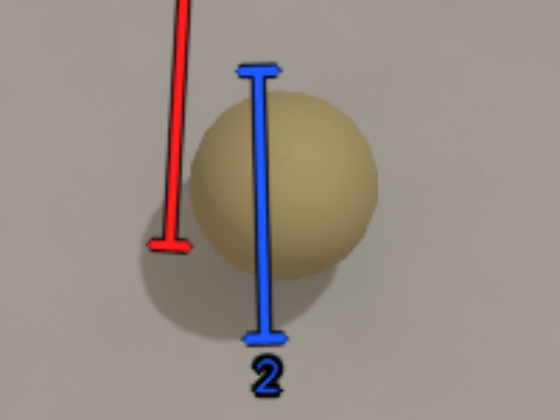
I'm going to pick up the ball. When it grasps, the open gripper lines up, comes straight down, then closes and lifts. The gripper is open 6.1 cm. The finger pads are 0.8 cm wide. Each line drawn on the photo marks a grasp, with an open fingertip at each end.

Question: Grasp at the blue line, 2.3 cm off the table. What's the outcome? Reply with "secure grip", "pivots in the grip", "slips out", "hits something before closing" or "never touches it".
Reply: secure grip
